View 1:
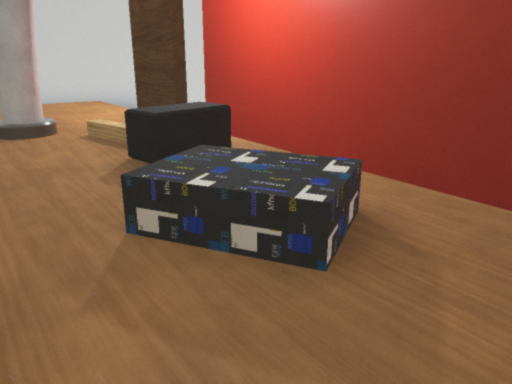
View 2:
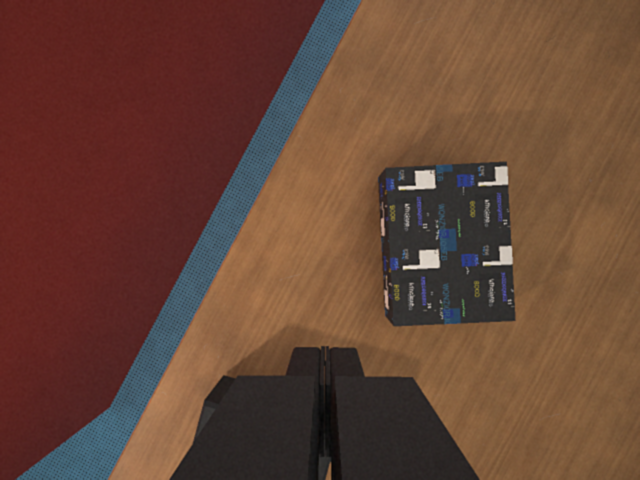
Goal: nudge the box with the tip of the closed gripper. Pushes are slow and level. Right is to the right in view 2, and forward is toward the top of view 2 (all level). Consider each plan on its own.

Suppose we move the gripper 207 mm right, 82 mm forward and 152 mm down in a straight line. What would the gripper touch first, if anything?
Nothing

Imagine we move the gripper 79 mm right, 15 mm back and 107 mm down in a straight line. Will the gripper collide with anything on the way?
No

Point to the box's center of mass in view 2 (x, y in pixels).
[441, 243]

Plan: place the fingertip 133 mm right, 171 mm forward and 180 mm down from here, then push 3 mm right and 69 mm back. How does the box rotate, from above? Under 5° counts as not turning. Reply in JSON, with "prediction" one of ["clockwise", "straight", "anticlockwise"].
{"prediction": "clockwise"}

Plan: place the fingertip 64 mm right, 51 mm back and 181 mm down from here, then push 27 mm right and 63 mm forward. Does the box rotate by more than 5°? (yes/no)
no

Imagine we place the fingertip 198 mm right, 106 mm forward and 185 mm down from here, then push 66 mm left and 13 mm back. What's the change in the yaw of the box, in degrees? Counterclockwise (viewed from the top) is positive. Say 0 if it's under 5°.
16
